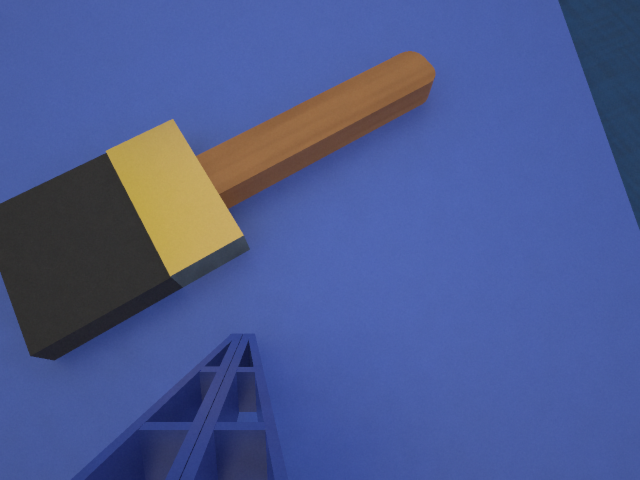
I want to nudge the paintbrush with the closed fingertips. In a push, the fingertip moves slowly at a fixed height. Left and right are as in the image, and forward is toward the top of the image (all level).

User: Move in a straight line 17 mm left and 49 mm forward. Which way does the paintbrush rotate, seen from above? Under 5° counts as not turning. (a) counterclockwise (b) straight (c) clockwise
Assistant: b

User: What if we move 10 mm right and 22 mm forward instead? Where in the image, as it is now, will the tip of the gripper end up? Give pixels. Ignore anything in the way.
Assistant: (280, 276)

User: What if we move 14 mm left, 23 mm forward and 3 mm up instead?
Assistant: (204, 270)

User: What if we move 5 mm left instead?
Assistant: (226, 346)
